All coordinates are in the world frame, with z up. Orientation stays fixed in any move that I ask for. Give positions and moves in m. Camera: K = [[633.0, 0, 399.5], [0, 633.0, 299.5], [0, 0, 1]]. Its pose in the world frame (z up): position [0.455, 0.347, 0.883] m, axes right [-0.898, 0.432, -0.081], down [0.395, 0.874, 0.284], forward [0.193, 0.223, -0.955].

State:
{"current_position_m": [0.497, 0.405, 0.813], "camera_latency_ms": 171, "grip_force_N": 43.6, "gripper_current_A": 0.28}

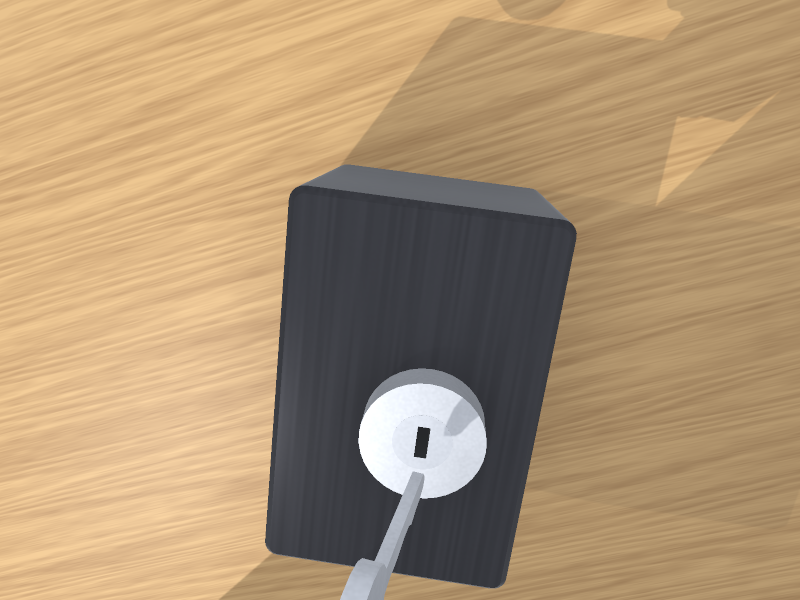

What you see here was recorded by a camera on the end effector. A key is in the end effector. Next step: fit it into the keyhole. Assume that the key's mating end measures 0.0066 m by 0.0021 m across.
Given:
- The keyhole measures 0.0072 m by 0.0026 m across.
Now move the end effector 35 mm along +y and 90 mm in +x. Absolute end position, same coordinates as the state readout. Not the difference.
[0.587, 0.440, 0.813]
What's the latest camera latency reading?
171 ms
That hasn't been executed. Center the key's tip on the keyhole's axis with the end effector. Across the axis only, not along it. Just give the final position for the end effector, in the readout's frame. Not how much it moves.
[0.495, 0.402, 0.813]
